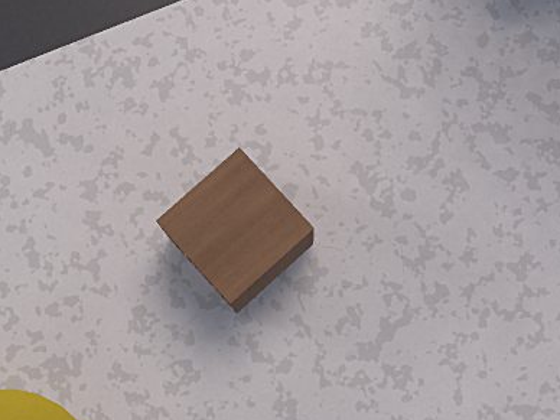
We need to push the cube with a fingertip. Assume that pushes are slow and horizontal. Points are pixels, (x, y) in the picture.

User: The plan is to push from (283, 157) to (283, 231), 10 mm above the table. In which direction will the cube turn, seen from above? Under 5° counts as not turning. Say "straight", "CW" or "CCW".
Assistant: CW
